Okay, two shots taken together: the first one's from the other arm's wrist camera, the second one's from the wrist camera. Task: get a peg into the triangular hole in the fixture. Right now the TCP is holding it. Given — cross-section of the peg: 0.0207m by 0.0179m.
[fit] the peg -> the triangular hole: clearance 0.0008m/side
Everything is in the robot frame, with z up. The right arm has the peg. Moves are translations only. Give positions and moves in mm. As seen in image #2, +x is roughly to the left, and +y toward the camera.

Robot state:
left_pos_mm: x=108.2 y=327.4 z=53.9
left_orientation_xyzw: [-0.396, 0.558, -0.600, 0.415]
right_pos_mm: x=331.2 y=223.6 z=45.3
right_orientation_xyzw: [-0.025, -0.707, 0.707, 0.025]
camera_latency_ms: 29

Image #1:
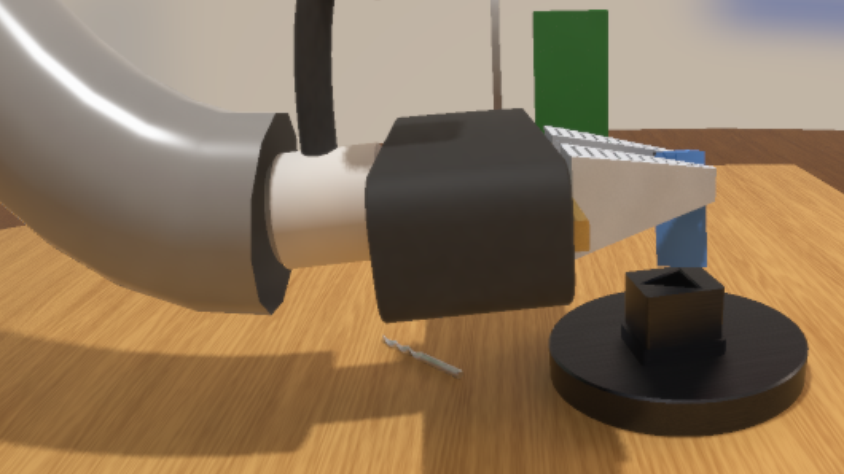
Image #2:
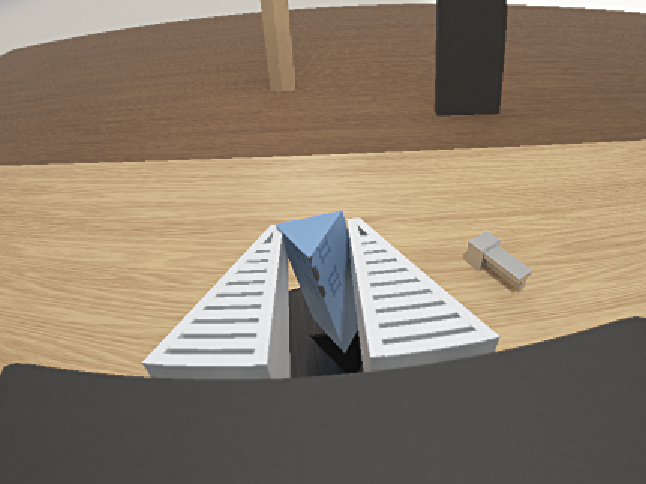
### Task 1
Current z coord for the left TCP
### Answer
53.9 mm

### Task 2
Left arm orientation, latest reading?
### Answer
[-0.396, 0.558, -0.600, 0.415]

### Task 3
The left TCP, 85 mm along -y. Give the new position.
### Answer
x=108.2 y=242.4 z=53.9

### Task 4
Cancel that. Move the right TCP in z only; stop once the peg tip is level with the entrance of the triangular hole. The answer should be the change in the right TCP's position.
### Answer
x=0.0 y=0.0 z=-6.0
